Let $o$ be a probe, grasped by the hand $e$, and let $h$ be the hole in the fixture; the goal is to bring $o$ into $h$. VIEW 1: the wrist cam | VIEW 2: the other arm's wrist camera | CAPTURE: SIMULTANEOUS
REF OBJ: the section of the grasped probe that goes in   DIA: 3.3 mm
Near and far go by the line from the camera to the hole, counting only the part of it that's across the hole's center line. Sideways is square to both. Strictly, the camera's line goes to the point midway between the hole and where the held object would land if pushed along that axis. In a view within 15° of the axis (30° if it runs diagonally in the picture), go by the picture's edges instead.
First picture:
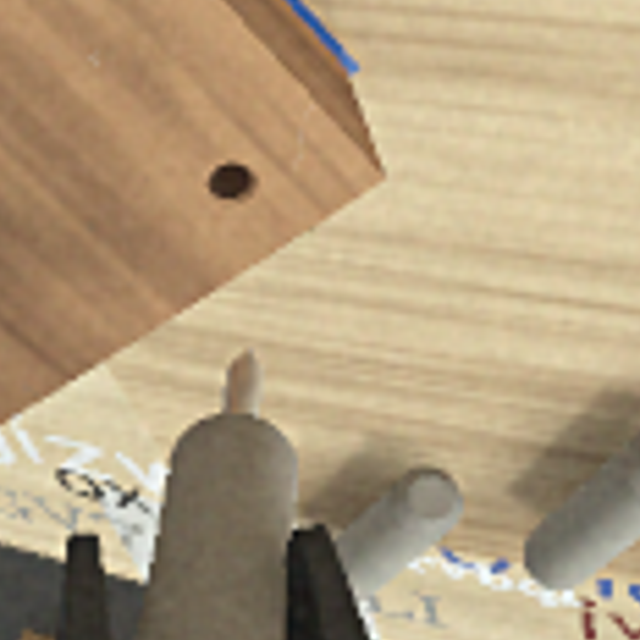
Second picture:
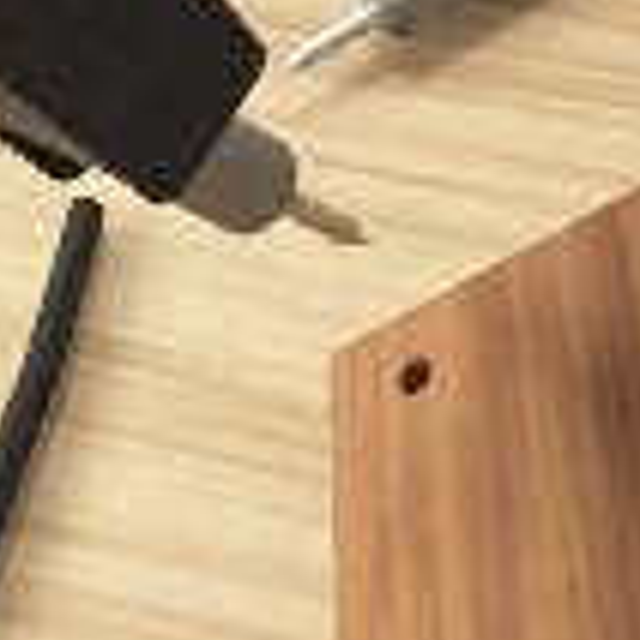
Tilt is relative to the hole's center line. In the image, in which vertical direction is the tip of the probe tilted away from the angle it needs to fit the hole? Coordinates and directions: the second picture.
Up
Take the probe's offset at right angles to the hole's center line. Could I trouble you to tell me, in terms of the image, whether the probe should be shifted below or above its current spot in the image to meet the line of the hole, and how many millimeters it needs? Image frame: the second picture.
Below, 7.5 mm
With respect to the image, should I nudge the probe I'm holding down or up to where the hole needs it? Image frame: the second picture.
down
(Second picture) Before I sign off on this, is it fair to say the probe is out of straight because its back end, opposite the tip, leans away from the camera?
No
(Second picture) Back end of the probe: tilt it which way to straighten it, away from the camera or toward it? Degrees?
Away from the camera, 18°
